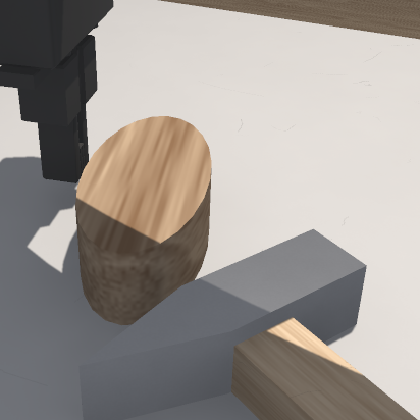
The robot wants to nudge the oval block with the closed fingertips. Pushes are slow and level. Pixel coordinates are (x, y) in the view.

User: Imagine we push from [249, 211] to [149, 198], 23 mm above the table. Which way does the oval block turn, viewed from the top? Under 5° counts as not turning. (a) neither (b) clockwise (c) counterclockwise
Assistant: a

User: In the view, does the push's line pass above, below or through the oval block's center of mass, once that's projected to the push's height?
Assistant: Through it

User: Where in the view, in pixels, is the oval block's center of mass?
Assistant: [147, 209]

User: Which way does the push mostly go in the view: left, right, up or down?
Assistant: left
